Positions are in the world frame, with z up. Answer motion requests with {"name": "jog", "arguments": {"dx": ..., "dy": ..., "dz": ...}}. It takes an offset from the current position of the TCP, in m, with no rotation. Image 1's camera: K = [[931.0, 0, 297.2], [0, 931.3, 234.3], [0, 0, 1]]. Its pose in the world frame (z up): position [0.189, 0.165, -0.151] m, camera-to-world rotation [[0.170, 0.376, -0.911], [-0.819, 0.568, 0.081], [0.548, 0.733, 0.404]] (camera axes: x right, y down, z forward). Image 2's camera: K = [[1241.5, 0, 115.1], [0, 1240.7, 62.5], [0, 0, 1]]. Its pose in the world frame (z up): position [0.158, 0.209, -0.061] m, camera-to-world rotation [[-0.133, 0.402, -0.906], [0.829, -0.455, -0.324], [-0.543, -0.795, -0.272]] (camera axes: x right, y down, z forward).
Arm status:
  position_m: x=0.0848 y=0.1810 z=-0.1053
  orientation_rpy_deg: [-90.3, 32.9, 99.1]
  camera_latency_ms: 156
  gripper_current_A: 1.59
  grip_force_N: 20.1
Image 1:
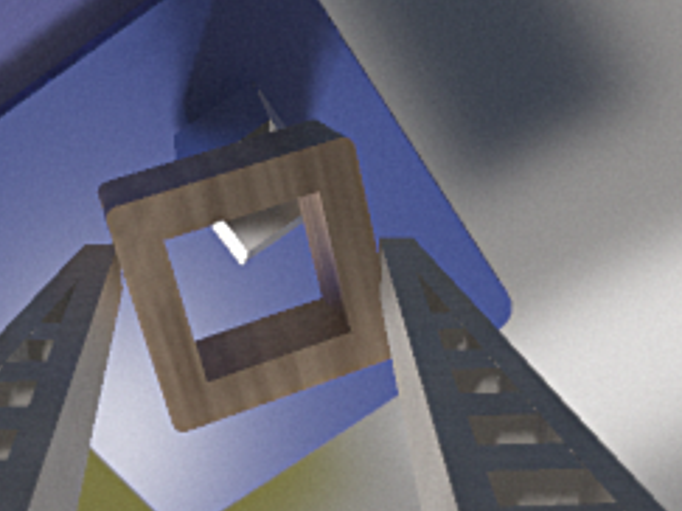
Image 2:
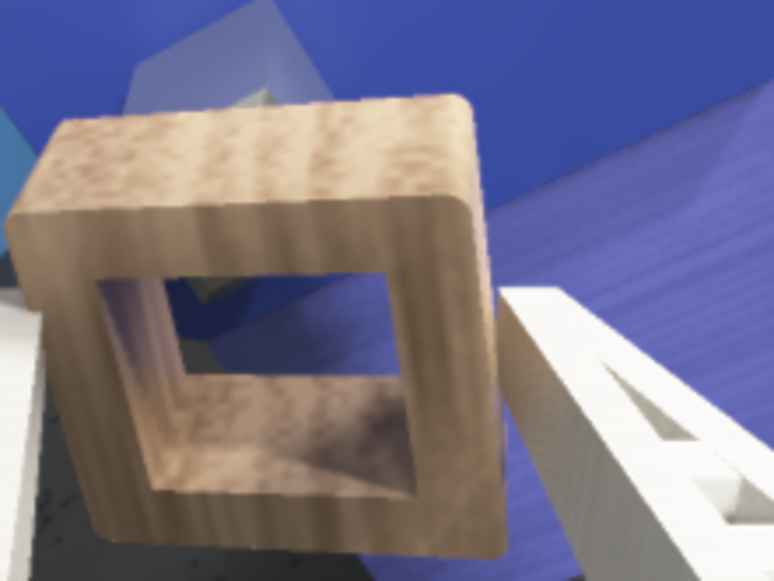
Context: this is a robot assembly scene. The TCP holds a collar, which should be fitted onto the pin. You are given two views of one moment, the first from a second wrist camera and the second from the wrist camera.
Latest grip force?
20.1 N
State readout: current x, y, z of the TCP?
x=0.0848 y=0.1810 z=-0.1053
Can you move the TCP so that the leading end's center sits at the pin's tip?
{"name": "jog", "arguments": {"dx": -0.0135, "dy": -0.0049, "dz": 0.0000}}
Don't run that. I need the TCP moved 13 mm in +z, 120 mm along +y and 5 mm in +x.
{"name": "jog", "arguments": {"dx": 0.0050, "dy": 0.1200, "dz": 0.0130}}
